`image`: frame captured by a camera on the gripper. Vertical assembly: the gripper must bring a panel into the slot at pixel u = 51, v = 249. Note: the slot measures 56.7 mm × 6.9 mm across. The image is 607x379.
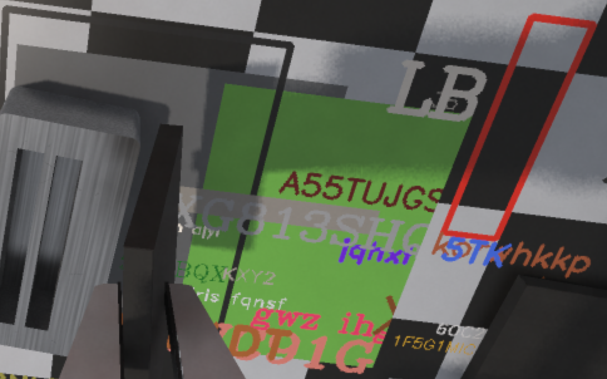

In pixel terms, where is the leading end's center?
[167, 223]

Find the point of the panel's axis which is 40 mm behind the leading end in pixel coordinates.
[141, 340]

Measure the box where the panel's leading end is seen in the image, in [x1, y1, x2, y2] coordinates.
[153, 123, 183, 308]

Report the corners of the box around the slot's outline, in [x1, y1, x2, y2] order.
[24, 155, 83, 331]

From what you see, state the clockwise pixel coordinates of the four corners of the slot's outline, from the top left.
[56, 155], [83, 160], [47, 331], [24, 326]

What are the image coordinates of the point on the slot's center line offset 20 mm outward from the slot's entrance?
[43, 294]

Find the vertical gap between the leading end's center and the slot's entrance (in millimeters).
10.7 mm

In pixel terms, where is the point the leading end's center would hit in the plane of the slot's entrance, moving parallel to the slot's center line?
[165, 202]

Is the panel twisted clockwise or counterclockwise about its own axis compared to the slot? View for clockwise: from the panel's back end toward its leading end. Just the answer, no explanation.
counterclockwise

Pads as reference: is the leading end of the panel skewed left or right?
right

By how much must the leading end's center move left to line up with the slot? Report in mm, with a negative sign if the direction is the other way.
29.5

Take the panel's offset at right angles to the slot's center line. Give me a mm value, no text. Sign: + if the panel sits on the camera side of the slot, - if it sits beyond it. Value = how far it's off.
17.0

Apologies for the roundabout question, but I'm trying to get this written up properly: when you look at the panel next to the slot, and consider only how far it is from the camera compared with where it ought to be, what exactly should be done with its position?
Move it farther from the camera

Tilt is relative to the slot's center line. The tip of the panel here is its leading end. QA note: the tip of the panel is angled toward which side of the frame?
Right

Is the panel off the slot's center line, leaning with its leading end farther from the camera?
no

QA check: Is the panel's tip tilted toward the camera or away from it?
The tip is tilted 5° toward the camera.
